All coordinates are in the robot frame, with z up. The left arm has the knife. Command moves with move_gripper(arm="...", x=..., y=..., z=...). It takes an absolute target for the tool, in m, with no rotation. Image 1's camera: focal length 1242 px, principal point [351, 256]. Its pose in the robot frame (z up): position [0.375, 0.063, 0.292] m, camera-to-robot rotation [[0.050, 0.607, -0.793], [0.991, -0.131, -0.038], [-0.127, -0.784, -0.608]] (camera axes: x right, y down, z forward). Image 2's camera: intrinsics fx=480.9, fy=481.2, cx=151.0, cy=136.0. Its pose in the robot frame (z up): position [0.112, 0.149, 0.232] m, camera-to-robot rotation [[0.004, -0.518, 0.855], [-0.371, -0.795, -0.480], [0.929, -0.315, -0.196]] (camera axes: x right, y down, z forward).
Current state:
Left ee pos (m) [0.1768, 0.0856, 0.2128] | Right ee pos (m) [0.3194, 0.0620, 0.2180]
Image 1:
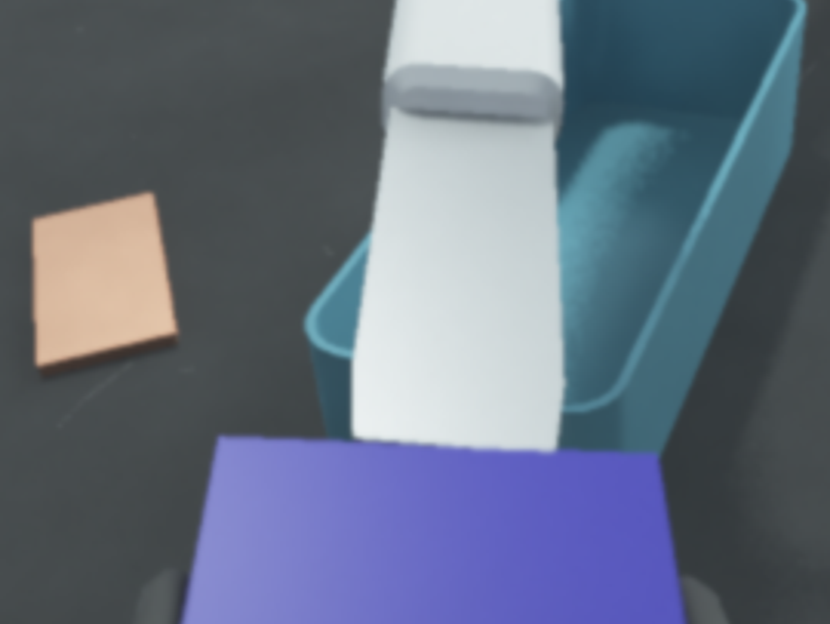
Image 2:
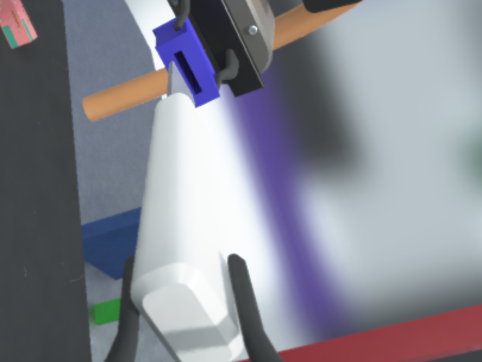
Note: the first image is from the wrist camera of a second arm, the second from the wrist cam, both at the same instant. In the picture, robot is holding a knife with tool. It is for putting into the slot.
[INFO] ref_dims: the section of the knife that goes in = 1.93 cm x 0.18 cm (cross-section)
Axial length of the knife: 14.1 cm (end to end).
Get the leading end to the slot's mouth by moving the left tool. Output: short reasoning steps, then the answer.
Now at [0.1768, 0.0856, 0.2128]
Move by [0.0089, -0.0025, 0.0026]
x: 0.1768 + 0.0089 = 0.1857
y: 0.0856 - 0.0025 = 0.0831
z: 0.2128 + 0.0026 = 0.2154
So: move_gripper(arm="left", x=0.1857, y=0.0831, z=0.2154)

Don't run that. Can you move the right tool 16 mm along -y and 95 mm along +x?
move_gripper(arm="right", x=0.4144, y=0.0460, z=0.2180)
